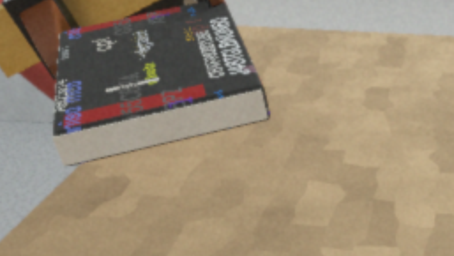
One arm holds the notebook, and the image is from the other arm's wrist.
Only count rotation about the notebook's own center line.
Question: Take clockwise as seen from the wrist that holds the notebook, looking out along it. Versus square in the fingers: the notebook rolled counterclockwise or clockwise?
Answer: counterclockwise

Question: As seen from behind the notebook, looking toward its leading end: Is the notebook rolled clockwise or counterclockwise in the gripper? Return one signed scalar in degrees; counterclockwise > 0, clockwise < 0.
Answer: 14

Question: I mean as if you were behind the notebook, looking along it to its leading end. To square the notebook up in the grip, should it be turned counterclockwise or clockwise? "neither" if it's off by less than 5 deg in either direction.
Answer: clockwise
